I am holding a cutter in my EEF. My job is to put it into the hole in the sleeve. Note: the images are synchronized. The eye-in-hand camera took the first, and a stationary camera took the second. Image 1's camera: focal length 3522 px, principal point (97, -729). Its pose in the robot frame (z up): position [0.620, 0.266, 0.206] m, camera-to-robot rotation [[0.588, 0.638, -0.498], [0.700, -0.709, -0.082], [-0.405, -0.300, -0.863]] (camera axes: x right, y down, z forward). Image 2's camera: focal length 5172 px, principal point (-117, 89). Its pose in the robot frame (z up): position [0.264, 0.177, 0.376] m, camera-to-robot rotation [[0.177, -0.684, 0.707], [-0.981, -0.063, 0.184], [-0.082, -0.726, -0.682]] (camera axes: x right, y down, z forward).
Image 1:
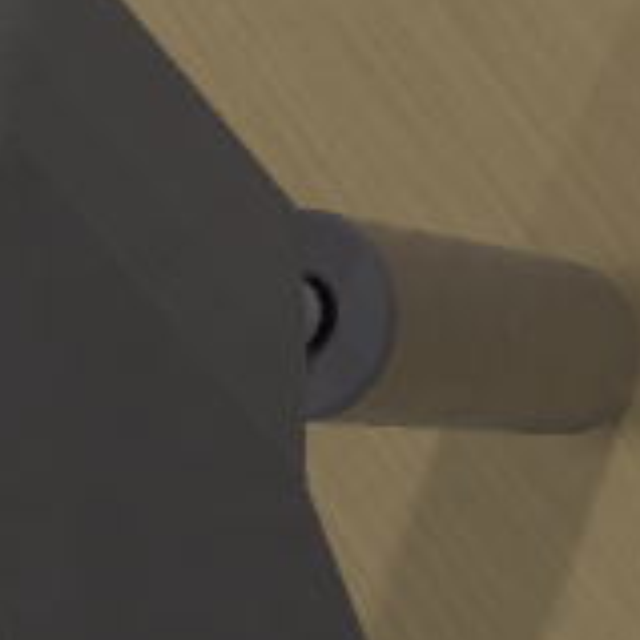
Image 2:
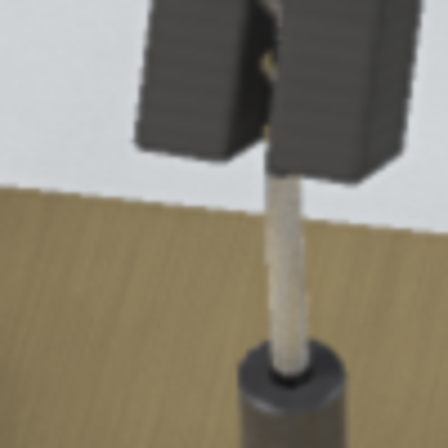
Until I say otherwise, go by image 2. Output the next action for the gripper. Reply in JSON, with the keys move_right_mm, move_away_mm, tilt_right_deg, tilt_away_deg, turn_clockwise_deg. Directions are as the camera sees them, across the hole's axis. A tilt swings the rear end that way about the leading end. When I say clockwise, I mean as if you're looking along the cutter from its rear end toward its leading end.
{"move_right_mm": 0.0, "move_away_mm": 0.0, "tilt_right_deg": 0, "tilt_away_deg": 0, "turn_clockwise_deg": 0}

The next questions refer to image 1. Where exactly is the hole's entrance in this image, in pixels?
(297, 313)

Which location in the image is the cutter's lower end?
(291, 312)

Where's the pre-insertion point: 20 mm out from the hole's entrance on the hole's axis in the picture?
(127, 292)

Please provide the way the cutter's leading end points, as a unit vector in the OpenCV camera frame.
[0.41, 0.30, 0.86]

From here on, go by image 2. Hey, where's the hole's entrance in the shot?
(291, 372)

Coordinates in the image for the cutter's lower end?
(290, 363)

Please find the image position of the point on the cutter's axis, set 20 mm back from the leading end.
(283, 201)

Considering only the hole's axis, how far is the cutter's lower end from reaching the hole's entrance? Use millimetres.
1 mm

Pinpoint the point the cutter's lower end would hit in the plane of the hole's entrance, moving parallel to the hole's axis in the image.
(290, 371)

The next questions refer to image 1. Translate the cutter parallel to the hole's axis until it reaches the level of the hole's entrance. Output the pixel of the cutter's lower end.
(298, 313)

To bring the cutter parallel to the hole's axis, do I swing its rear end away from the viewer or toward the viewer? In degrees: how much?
Unclear from this view: probably between 26° toward and 13° away. I'd look again from closer, or from another side.
